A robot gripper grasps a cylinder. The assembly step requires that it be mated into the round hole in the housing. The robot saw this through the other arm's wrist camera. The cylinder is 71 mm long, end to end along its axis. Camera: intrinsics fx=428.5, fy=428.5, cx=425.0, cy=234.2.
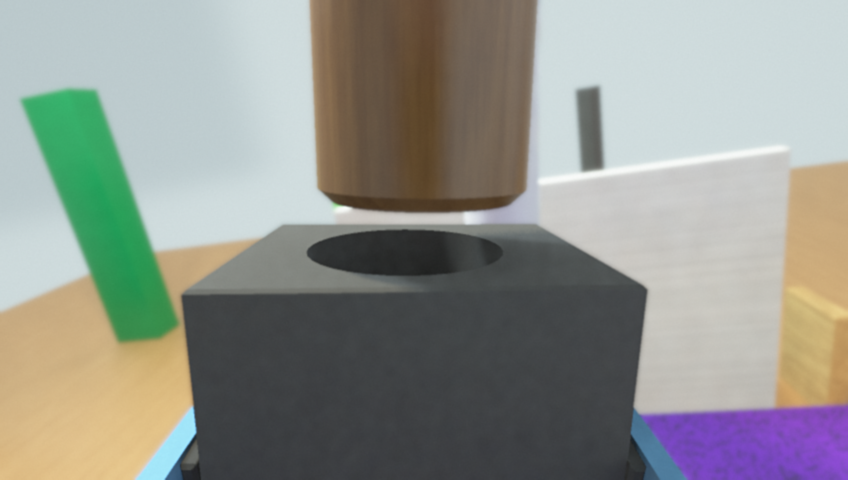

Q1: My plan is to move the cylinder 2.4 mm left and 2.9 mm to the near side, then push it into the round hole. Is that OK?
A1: No. That move goes the wrong way. Move the cylinder 2.4 mm left and 2.9 mm to the far side. Then push it straight in.
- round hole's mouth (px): (405, 247)
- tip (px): (422, 199)
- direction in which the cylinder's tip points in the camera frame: [-0.01, 0.98, 0.20]
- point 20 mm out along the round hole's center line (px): (405, 116)
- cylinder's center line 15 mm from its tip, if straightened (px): (422, 93)
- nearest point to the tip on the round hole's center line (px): (405, 197)
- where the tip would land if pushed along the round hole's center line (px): (421, 252)
